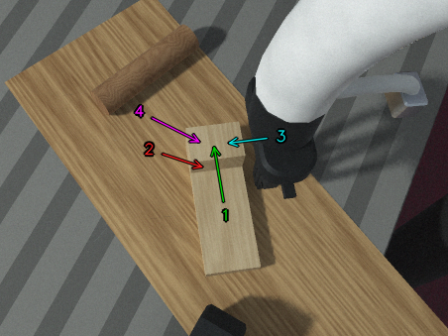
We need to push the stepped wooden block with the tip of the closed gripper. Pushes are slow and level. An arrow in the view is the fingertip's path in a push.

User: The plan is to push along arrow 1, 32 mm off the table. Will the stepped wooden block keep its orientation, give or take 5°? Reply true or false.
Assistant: true

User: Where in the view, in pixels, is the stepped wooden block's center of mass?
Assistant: (218, 182)

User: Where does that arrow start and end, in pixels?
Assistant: From (223, 201) to (214, 147)
